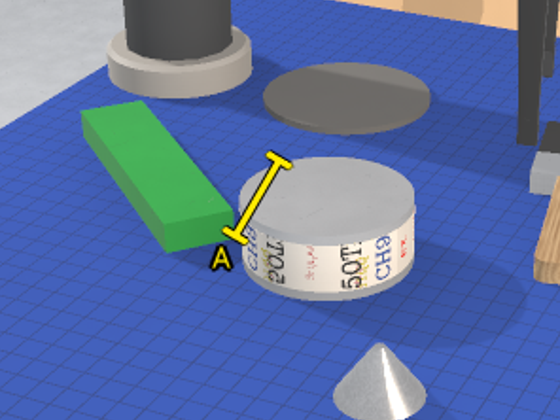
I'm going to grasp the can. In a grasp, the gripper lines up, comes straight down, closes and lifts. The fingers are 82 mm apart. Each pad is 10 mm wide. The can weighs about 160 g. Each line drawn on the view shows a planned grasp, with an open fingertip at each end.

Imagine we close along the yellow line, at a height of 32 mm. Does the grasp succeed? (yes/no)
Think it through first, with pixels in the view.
Open fingertips: (235, 235) and (279, 160)
Way in: clear.
The fingers overlap it by 3 mm from their tips.
They meet a corner or a slope.
That's too steep for friction to hold.
Answer: no
